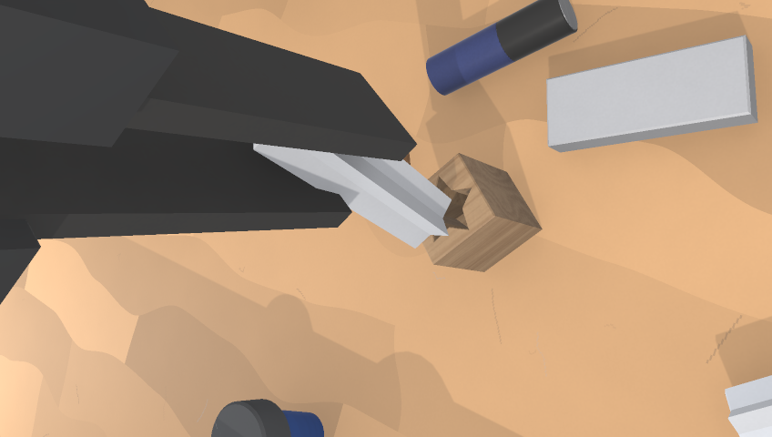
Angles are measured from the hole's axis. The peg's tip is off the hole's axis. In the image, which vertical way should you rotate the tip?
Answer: Up

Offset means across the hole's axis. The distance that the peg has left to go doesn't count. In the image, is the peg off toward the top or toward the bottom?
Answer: Bottom

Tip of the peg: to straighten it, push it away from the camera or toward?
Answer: Toward

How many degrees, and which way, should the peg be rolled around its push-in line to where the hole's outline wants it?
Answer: 5° clockwise.
